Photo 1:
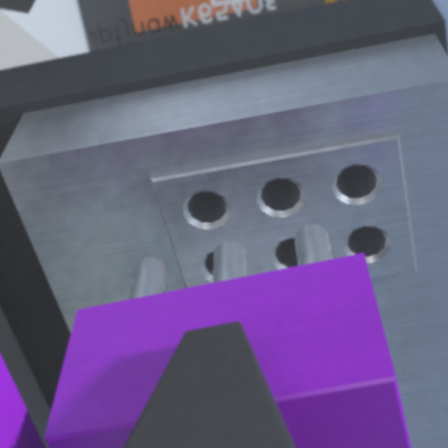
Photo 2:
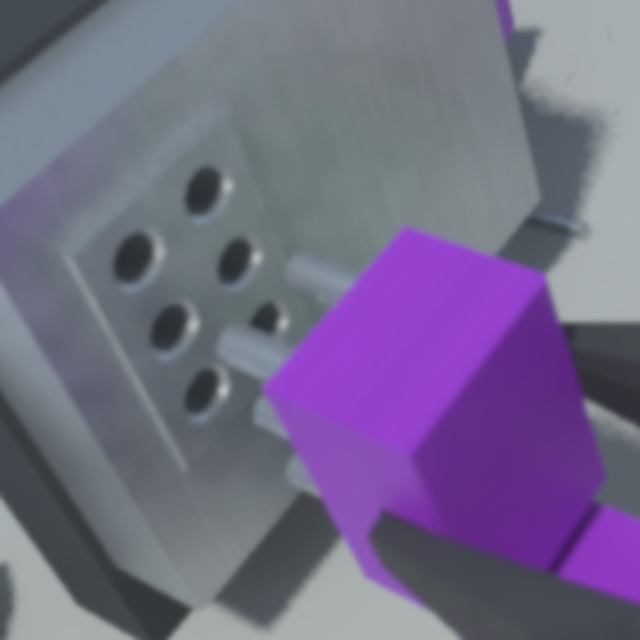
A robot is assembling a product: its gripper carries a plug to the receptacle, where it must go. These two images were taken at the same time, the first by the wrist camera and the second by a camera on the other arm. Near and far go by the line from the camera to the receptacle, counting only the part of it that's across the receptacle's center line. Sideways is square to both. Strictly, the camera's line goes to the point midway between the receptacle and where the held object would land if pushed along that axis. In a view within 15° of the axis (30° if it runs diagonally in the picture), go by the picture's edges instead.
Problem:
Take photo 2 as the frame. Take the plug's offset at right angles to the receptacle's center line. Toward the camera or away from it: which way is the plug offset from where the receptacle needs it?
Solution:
Away

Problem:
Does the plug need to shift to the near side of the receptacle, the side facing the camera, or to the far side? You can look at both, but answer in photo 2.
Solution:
near

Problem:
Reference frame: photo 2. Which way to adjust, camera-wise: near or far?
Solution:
Near.

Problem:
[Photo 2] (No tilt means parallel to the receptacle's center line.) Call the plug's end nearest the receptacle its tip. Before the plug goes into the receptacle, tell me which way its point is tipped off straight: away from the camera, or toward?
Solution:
Away

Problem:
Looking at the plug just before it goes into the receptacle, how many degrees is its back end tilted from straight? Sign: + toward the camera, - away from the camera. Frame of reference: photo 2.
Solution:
+1.8°

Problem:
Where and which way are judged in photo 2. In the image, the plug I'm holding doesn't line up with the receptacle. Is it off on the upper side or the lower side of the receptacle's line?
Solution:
lower

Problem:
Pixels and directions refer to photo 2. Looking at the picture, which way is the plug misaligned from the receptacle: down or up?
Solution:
Down

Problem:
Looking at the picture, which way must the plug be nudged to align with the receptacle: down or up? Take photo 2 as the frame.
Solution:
Up

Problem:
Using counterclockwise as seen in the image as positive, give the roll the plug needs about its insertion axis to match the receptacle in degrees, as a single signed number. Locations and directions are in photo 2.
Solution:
-2.0

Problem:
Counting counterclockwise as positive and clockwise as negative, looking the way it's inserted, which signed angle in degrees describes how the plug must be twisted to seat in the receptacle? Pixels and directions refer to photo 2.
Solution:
-2.0°
